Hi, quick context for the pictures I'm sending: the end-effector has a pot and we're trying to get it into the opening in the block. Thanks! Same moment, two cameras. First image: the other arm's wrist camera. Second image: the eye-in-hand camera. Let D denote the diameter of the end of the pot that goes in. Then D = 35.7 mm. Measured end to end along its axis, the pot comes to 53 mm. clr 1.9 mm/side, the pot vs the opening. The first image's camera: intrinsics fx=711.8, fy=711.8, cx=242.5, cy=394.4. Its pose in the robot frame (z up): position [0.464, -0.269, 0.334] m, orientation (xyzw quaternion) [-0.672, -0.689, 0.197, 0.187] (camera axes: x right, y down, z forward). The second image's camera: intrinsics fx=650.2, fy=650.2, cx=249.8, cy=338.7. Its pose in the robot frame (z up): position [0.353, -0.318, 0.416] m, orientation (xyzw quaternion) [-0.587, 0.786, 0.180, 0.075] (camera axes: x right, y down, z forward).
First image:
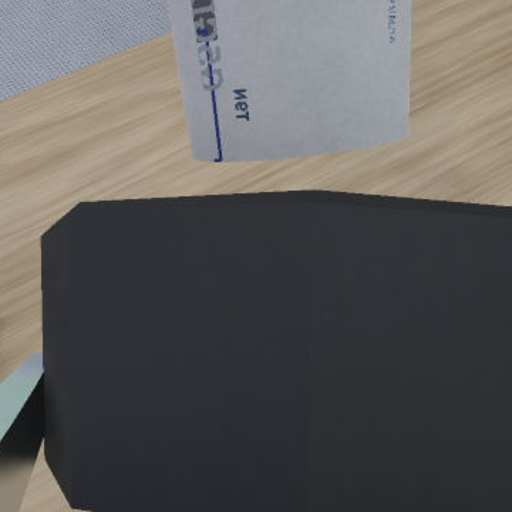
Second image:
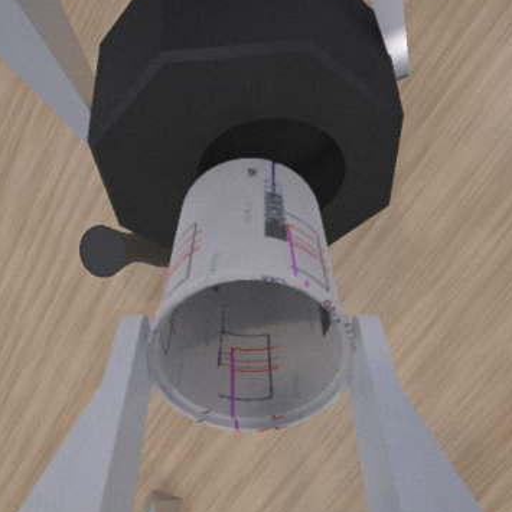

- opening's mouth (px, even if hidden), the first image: (258, 230)
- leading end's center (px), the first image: (298, 144)
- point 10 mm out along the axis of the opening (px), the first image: (259, 170)
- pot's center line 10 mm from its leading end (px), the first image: (293, 79)
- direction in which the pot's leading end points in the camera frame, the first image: [0.11, 0.90, 0.41]
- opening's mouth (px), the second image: (271, 176)
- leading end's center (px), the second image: (250, 223)
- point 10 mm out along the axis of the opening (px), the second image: (273, 205)
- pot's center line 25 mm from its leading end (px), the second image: (250, 279)
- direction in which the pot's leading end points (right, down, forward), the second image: [0.00, -0.66, 0.75]
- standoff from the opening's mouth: 14.0 mm
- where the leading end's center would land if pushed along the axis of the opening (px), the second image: (248, 182)
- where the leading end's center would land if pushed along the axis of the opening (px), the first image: (296, 230)
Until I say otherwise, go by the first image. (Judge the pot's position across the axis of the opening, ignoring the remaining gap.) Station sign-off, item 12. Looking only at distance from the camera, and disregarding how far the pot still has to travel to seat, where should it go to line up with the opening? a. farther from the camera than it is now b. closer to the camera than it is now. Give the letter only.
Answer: a
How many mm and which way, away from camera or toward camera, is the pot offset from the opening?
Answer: 0.8 mm toward the camera.
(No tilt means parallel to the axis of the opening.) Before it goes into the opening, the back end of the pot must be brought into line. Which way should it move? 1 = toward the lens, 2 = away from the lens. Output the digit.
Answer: 2
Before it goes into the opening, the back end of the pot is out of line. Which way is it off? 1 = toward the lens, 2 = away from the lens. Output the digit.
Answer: 1
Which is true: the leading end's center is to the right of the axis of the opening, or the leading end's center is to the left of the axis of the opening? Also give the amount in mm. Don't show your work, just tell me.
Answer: right, 6.4 mm
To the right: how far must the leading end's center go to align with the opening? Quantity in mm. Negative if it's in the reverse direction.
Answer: -6.4
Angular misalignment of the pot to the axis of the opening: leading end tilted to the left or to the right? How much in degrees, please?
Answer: right, 6.3 degrees
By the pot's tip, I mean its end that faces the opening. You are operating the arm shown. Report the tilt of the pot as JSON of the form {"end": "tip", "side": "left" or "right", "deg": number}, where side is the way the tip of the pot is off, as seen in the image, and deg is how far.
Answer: {"end": "tip", "side": "right", "deg": 6.3}
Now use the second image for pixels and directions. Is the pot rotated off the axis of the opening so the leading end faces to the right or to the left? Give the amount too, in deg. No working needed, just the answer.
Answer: right, 0.8 degrees
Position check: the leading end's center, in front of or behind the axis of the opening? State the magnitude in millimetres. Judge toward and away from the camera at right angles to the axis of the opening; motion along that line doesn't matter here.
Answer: behind, 1.7 mm
